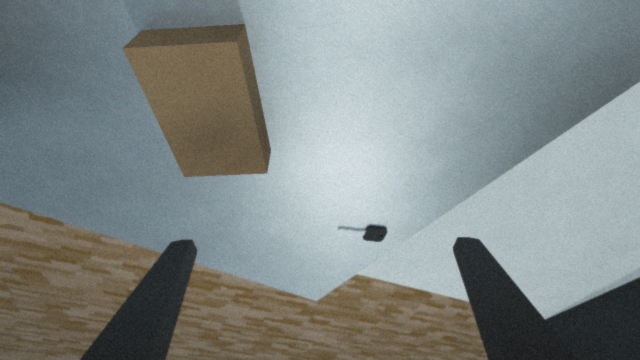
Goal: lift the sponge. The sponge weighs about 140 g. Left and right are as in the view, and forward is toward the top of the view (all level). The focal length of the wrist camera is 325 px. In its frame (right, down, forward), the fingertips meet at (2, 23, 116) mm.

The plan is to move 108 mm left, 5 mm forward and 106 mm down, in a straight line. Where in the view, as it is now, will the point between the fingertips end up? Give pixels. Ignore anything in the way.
(137, 85)

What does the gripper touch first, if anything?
Nothing
